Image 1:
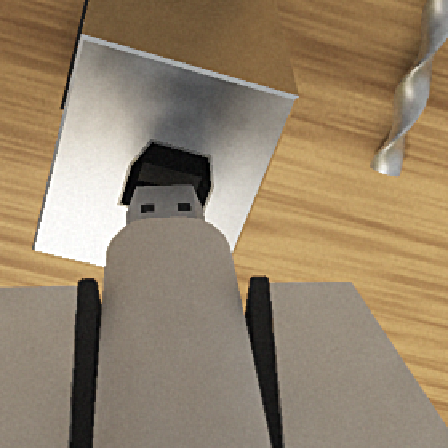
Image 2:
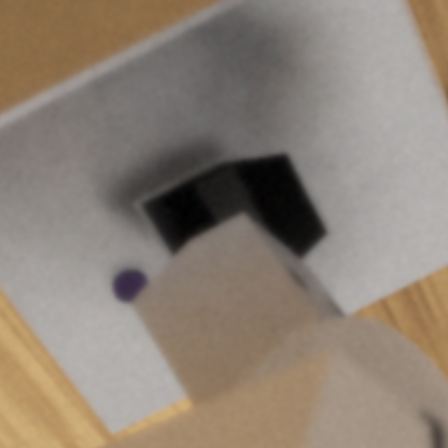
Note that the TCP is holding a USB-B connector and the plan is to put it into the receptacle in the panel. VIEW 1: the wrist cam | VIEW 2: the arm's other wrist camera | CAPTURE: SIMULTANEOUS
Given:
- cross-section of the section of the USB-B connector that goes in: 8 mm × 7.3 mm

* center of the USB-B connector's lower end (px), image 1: (164, 217)
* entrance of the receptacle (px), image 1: (169, 182)
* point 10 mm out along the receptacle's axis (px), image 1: (168, 235)
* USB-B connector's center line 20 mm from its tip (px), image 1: (171, 318)
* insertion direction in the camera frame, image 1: [0.00, -0.64, 0.77]
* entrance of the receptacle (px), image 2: (241, 227)
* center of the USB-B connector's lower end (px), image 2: (226, 287)
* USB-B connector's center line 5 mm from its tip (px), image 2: (263, 340)
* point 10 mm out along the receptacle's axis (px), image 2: (291, 343)
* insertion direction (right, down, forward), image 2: [-0.32, -0.71, 0.63]
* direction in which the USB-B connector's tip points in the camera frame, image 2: [-0.44, -0.63, 0.63]
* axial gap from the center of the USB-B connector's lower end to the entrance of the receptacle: 4 mm
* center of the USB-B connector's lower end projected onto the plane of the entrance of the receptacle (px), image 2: (209, 245)
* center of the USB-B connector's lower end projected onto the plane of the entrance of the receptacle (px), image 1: (165, 198)
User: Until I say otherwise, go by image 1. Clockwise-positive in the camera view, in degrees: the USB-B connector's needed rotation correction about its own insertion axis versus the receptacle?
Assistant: 17°
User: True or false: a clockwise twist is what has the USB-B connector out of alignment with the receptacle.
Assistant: False
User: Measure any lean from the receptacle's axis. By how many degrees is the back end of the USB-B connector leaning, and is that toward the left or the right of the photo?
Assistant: 2°, toward the right.
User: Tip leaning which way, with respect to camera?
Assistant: Away from the camera.
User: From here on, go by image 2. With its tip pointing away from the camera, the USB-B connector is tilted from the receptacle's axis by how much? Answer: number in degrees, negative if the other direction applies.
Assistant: +1
